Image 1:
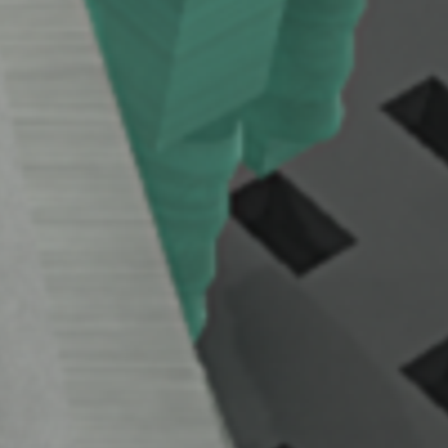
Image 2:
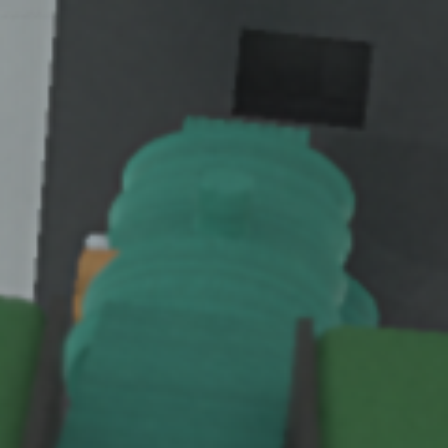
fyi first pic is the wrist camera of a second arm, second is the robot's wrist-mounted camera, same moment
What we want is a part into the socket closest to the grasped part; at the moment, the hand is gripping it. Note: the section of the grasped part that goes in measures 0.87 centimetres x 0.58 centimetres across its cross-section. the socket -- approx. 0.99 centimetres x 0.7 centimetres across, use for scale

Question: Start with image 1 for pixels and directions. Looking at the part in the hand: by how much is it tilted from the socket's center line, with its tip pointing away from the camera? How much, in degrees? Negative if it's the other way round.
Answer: -1
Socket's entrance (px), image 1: (286, 221)
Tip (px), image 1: (247, 132)
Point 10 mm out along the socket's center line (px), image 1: (306, 138)
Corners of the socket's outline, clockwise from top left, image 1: (213, 201), (274, 166), (359, 241), (298, 279)
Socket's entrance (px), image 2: (302, 79)
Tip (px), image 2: (245, 158)
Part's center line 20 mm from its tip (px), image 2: (218, 284)
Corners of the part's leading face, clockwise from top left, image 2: (190, 116), (306, 129), (299, 200), (184, 187)
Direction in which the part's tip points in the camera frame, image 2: [0.14, -0.33, 0.93]
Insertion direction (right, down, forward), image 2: [0.10, -0.33, 0.94]
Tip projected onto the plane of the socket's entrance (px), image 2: (250, 109)
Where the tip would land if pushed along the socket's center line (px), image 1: (230, 209)
